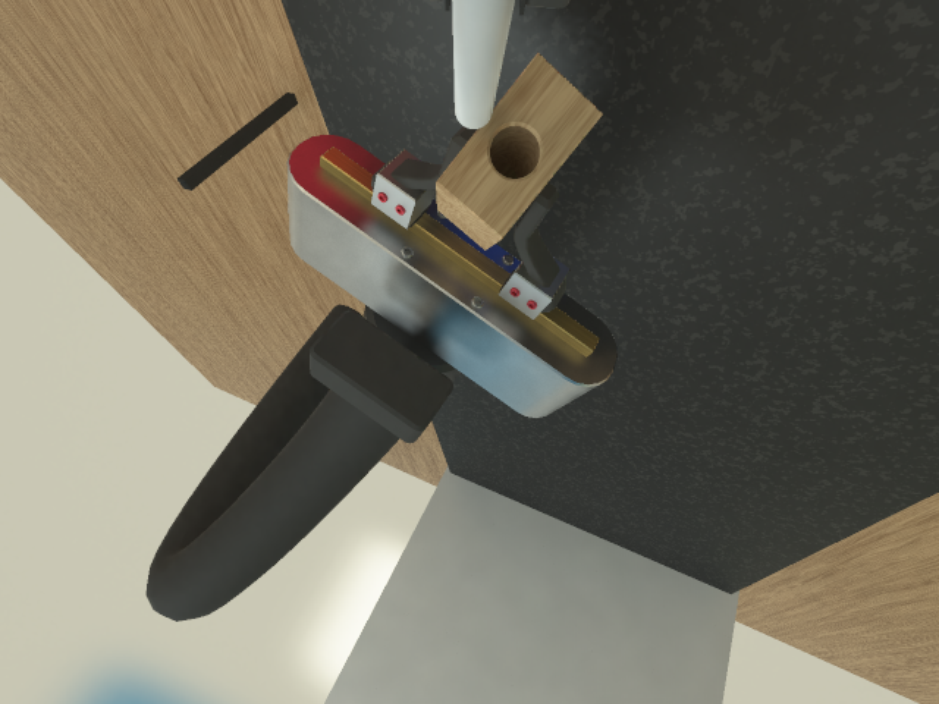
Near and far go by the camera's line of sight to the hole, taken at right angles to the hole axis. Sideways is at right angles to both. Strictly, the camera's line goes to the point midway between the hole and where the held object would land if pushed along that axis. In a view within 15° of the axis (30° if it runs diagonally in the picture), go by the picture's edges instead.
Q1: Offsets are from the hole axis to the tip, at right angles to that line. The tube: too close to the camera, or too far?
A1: Too far
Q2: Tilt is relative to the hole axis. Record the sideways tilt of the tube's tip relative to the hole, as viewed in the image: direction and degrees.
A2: Right, 2°
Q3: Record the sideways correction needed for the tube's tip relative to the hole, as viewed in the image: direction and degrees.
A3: Left, 2°
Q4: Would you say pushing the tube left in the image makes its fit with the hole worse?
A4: Yes
